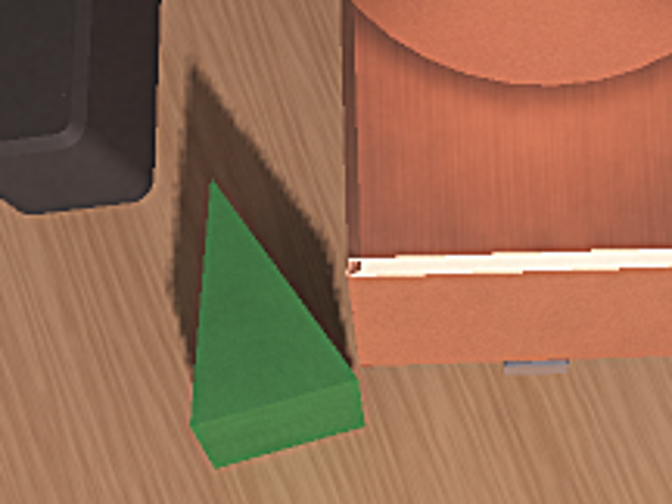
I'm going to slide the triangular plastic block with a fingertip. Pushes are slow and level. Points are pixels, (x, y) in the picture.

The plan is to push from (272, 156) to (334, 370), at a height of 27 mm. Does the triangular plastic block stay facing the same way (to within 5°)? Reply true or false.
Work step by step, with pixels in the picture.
In the picture, it goes mostly down.
The center of mass is at (262, 354). Projected to the push's height, it's at (259, 346).
The push's line passes right of the center of mass.
Pushing down, right of the center of mass, turns it clockwise.
Answer: false
